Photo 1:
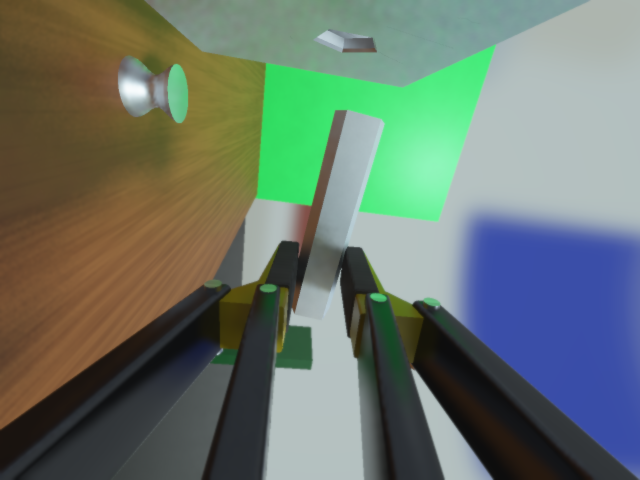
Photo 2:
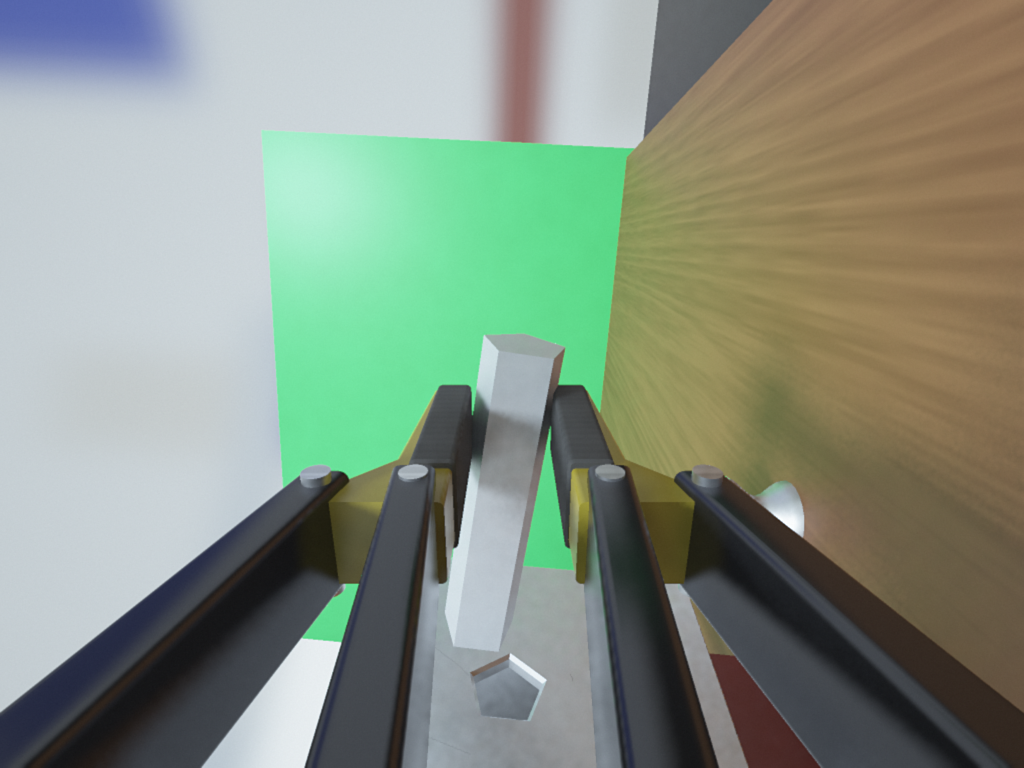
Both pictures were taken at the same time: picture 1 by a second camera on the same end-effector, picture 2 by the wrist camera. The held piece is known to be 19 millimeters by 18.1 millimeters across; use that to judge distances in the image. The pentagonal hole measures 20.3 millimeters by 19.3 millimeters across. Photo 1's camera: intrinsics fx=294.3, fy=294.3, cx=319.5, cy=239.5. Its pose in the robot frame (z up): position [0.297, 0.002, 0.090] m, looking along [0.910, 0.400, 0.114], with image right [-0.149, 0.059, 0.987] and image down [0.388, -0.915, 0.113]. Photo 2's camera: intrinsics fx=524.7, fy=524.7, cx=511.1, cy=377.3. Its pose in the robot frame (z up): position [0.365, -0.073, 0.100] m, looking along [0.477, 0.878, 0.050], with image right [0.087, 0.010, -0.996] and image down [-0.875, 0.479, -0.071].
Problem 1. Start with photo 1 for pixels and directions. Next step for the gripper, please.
Swing the held piece's tail end 6° right, pivoting on its leading end. Roll it 4° clockwise, as seen from its tail end. Move the held piece 9 mm left and 2 mm to the near side. Then slide it straight in.
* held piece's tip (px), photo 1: [361, 116]
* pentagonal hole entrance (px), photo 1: [347, 43]
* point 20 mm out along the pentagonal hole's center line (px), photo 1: [337, 108]
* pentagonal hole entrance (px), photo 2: [507, 687]
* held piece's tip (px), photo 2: [478, 624]
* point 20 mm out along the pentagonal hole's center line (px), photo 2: [510, 632]
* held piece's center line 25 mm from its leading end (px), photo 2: [490, 549]
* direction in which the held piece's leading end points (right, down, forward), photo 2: [-0.15, 0.93, 0.32]
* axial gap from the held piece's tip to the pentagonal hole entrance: 21 mm
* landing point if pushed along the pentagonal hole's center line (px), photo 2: [475, 683]
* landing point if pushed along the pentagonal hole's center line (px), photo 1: [373, 48]
